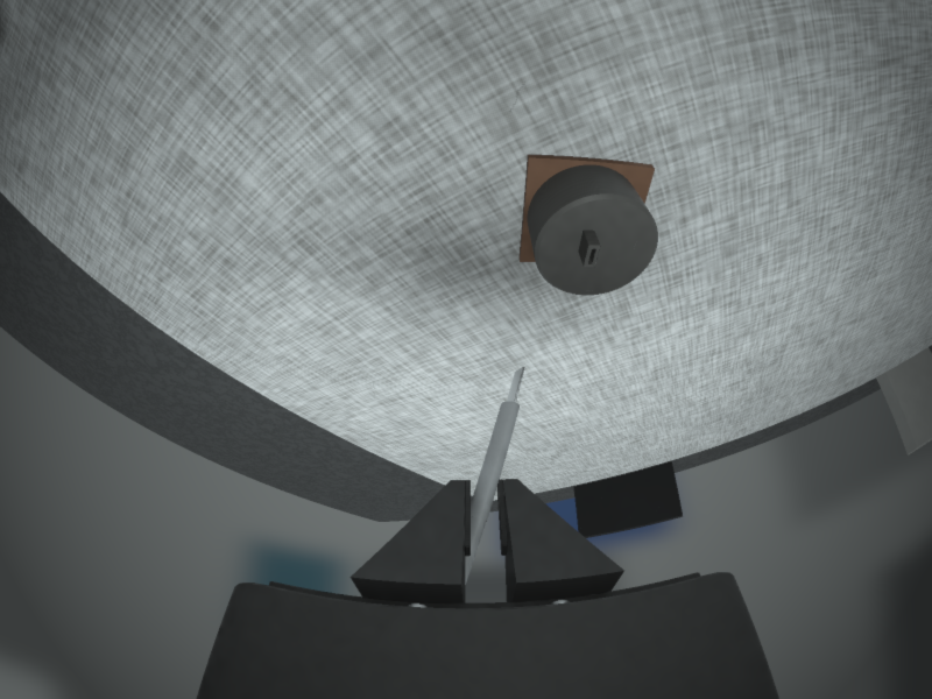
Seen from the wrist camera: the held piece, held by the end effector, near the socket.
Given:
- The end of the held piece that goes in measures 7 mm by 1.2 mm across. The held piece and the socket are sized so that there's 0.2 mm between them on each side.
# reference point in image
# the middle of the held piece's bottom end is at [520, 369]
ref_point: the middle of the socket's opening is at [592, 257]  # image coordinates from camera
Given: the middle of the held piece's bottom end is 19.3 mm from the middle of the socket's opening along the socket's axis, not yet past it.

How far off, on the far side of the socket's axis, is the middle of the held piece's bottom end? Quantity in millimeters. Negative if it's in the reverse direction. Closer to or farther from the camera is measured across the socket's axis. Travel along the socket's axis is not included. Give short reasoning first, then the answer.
Leading end at [520, 369], socket at [592, 257]
Gap along the axis ≈ 19.3 mm
Pushed straight in, it lands at [516, 332]
Its miss has a component of 58.7 px away from the camera
Scale that way ≈ 1.74 px/mm
Offset = 58.7 / 1.74 = 33.7 mm
=> 33.7

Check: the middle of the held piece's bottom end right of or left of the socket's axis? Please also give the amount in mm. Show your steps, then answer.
Leading end at [520, 369], socket at [592, 257]
Gap along the axis ≈ 19.3 mm
Pushed straight in, it lands at [516, 332]
Its miss has a component of 89.7 px left
Scale that way ≈ 2.52 px/mm
Offset = 89.7 / 2.52 = 35.6 mm
=> left, 35.6 mm

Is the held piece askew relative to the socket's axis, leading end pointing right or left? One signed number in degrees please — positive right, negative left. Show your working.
Leading end at [520, 369]
50 mm back along its center line: [485, 489]
If it were straight, that would be at [530, 491]
The difference has a component of 44.3 px left
At about 2.86 px/mm, that's 44.3 / 2.86 = 15.5 mm
Its tail end leans asin(15.5 / 50) = 18° that way, so its leading end points right
=> 18

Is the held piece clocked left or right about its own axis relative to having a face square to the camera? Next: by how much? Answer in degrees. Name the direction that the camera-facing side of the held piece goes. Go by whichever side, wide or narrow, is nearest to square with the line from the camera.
right, 26 degrees

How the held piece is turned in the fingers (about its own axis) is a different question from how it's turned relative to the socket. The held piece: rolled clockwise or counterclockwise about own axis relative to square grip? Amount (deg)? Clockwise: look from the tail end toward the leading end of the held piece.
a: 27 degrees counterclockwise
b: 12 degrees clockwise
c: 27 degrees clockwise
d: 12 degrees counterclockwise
c

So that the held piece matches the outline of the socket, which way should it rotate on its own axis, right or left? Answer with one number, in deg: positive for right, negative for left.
-28
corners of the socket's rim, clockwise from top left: [592, 249], [596, 249], [592, 264], [588, 264]
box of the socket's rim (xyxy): [588, 249, 596, 264]
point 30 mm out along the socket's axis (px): [613, 320]
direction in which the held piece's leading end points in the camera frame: [0.30, -0.81, 0.51]
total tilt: 18 degrees
